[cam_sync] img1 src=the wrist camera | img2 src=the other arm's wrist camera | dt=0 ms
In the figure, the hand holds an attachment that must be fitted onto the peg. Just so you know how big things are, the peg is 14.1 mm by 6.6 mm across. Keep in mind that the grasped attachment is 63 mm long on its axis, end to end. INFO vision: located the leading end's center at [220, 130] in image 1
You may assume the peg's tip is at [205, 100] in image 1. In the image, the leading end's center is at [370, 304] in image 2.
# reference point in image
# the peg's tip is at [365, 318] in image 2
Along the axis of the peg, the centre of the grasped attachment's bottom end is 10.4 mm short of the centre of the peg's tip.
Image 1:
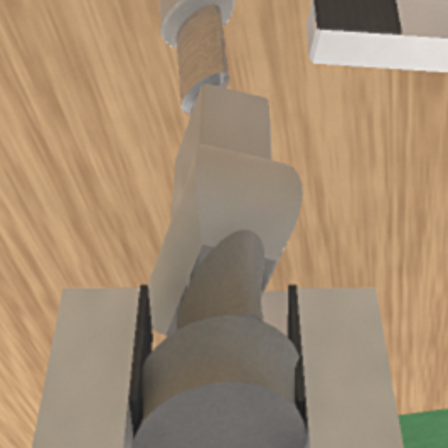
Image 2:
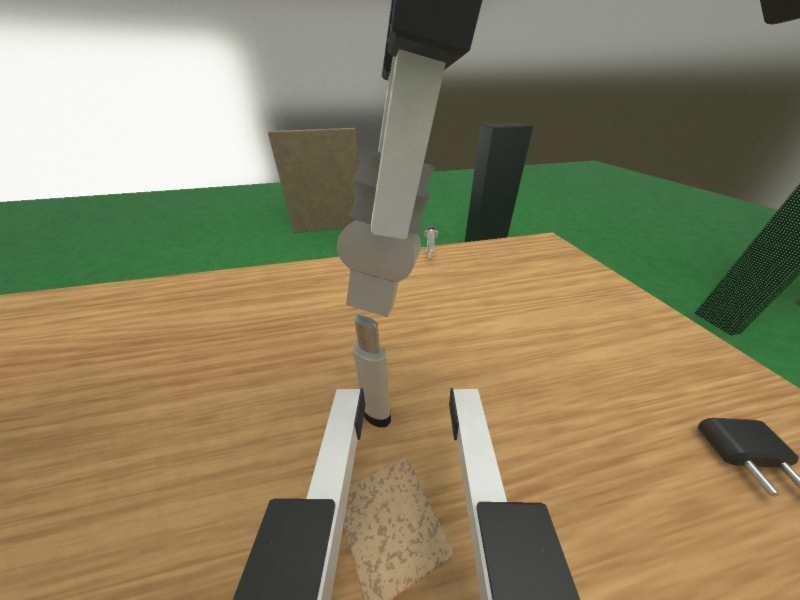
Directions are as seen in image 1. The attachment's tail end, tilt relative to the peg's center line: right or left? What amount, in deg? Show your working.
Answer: Leading end at [220, 130]
50 mm back along its center line: [218, 362]
If it were straight, that would be at [251, 401]
The difference has a component of 28.3 px left
At about 6.95 px/mm, that's 28.3 / 6.95 = 4.1 mm
Its tail end leans asin(4.1 / 50) = 5° that way, so its leading end points right
Answer: Left, 5 degrees

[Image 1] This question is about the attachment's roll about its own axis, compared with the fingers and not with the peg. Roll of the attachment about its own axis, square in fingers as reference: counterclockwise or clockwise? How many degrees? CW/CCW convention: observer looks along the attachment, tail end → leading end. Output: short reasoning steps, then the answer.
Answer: Across its leading end, its midline runs from [187, 123] to [253, 138]
Square in the fingers, that would run from [186, 131] to [254, 130]
So it's rolled about 18° clockwise
Answer: Clockwise, 18 degrees

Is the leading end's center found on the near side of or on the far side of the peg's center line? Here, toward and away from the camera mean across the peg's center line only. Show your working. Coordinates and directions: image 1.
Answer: Image 1: leading end at [220, 130], peg at [205, 100]
Image 2: leading end at [370, 304], peg at [365, 318]
Let g be the gap along the axis, d the offset away from image 1's camera, and s the offset to the right in image 1
s ≈ 2.2 mm
In image 1 it looks 6.0 mm out along the axis: 0.78 g + 0.63 d = 6.0
In image 2 it looks 3.2 mm across the axis (right is positive): -1.0 d - 0.05 s = 3.2
Solving: g = 10.4 mm, d = -3.3 mm
Answer: Near side

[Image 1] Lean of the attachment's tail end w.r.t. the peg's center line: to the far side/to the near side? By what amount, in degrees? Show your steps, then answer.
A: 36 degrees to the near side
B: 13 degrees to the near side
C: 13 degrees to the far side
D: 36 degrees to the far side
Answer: If it were straight, the attachment would be seen about 53° from end-on
It's seen about 40° from end-on
Its tail end leans 53 - 40 = 13° to the near side, so its leading end points to the far side
Answer: B

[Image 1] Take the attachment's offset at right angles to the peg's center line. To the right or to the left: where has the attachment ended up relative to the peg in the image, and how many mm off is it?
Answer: To the right, 2.2 mm

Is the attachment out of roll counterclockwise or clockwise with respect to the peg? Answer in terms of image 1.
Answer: Counterclockwise

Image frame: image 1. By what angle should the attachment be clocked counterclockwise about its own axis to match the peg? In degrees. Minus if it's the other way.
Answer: -18
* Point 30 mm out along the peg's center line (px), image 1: [219, 233]
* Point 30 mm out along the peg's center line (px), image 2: [359, 267]
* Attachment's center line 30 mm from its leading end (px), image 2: [381, 245]
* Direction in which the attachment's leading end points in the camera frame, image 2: [-0.20, 0.84, 0.50]
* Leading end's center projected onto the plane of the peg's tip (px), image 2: [372, 321]
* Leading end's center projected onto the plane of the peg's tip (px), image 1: [215, 88]
